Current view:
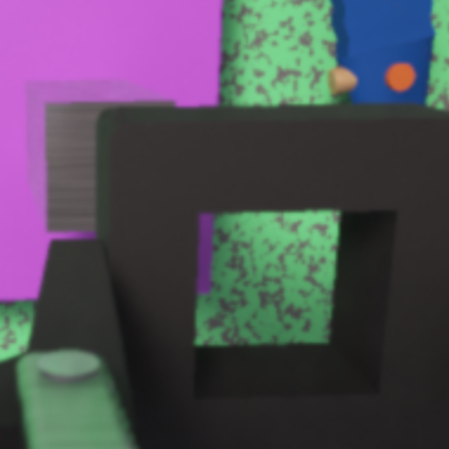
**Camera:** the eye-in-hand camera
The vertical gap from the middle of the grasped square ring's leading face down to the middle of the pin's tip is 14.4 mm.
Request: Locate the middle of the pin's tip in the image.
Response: x=110, y=167
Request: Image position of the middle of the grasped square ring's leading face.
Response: x=253, y=266
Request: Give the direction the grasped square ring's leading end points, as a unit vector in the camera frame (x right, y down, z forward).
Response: [-0.04, -0.30, 0.95]
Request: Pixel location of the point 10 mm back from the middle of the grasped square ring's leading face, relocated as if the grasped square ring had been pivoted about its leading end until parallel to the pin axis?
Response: x=276, y=286
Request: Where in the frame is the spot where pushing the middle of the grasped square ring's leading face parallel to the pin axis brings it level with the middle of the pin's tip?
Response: x=225, y=241
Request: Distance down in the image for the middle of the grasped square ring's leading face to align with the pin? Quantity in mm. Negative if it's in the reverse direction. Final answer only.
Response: -11.4
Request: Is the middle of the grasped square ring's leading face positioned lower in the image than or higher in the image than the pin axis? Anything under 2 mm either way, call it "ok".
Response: lower
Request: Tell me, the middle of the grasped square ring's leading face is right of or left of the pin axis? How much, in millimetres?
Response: 17.7 mm right
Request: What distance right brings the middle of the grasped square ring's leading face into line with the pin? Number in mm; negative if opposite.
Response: -17.7
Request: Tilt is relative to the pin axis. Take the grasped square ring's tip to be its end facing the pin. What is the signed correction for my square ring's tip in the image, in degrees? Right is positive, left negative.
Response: -3°
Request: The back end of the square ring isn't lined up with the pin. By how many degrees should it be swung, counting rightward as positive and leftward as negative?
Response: +3°
